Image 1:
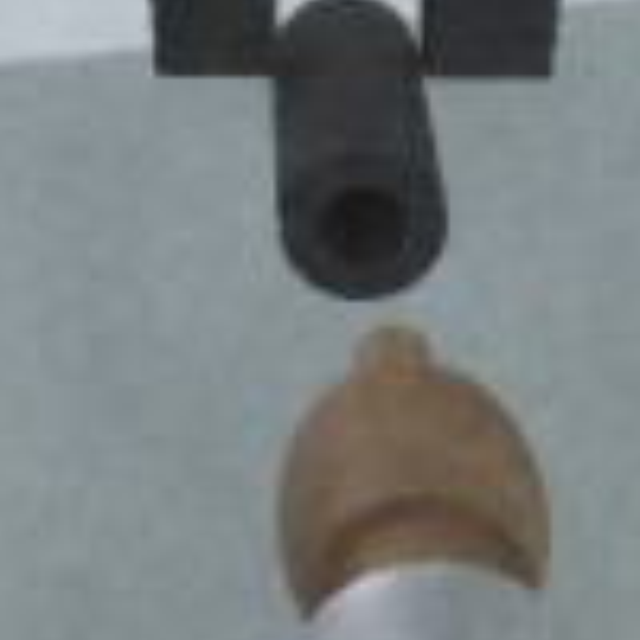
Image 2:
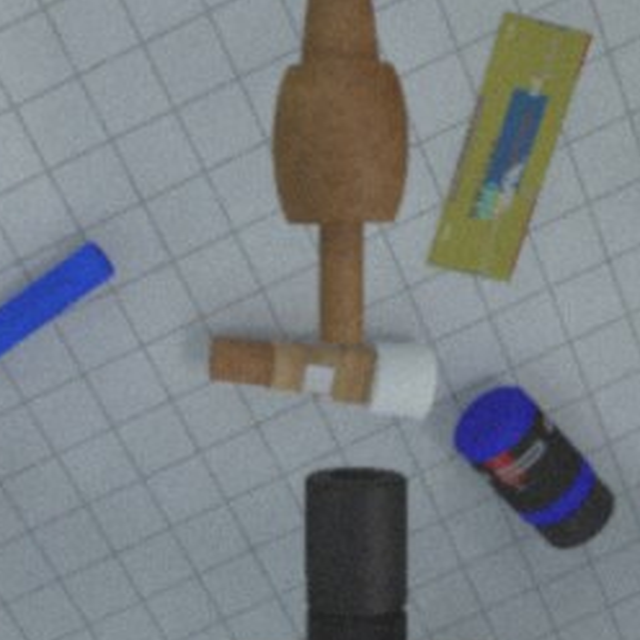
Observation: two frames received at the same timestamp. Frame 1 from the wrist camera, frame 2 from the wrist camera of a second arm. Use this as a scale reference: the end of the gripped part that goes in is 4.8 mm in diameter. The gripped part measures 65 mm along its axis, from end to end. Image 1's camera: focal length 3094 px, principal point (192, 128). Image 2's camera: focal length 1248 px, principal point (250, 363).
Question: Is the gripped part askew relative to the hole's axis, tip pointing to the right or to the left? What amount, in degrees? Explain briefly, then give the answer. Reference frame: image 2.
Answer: Tip at (341, 341)
30 mm back along its center line: (339, 56)
If it were straight, that would be at (339, 56)
The difference has a component of 0.0 px to the left
At about 9.55 px/mm, that's 0.0 / 9.55 = 0.0 mm
Its tail end leans asin(0.0 / 30) = 0° that way
Answer: 0°
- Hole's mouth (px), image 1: (363, 225)
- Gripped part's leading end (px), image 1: (391, 359)
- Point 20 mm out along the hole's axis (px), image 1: (377, 354)
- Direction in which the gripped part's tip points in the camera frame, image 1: [0.01, -0.34, 0.94]
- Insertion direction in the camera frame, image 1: [0.01, -0.34, 0.94]
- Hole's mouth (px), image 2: (355, 475)
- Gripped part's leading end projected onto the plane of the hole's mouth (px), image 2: (342, 470)
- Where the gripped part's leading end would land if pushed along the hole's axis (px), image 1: (380, 268)
